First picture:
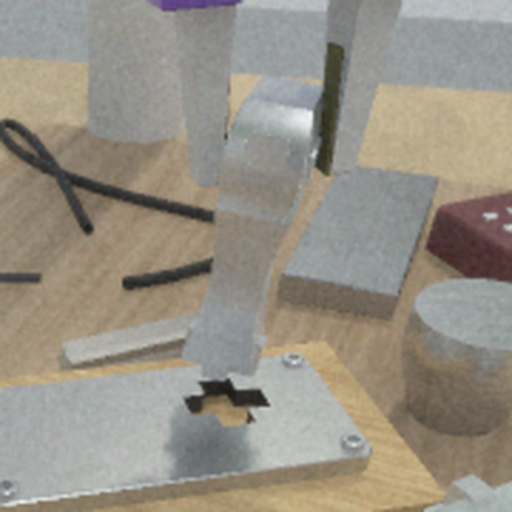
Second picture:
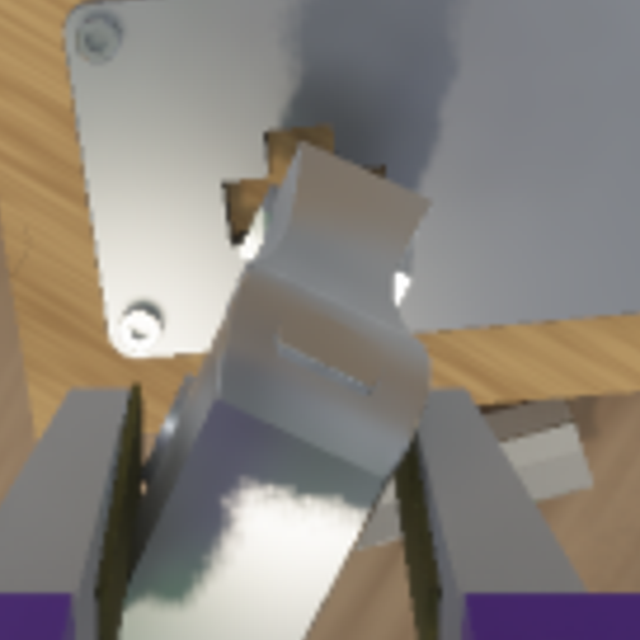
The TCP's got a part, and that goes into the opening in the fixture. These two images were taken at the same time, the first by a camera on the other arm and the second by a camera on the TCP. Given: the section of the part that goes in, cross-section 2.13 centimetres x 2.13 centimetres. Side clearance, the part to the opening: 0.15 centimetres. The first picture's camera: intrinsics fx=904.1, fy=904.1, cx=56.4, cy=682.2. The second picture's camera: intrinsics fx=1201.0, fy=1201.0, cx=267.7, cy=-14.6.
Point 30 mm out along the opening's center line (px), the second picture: (301, 290)
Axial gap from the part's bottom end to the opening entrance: 12.5 mm

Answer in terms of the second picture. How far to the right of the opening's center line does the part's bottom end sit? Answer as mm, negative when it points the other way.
3.8
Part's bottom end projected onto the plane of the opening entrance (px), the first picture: (213, 402)
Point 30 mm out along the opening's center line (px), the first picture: (241, 303)
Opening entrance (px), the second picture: (306, 206)
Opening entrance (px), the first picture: (226, 401)
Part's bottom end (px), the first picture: (219, 363)
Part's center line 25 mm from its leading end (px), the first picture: (241, 275)

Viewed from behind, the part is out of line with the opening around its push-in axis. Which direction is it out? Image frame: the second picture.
Clockwise

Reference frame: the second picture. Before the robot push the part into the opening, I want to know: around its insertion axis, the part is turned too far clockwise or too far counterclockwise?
Too far clockwise
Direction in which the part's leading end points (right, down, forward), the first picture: [-0.11, 0.69, 0.71]

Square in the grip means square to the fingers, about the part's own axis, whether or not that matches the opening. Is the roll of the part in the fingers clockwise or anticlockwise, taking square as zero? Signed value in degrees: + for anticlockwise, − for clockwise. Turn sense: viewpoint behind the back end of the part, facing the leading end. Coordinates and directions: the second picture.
-22.8

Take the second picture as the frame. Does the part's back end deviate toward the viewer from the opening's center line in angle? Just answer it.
No

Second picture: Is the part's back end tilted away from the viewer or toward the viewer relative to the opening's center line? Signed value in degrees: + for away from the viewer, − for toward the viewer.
3.2
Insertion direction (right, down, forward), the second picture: [0.05, -0.16, 0.98]

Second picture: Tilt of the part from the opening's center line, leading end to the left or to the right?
Right

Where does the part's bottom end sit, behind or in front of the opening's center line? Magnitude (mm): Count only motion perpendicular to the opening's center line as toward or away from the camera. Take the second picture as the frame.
In front, 0.3 mm
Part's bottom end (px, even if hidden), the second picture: (332, 236)
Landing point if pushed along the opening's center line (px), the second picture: (332, 205)
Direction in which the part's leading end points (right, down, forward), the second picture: [0.17, -0.21, 0.96]
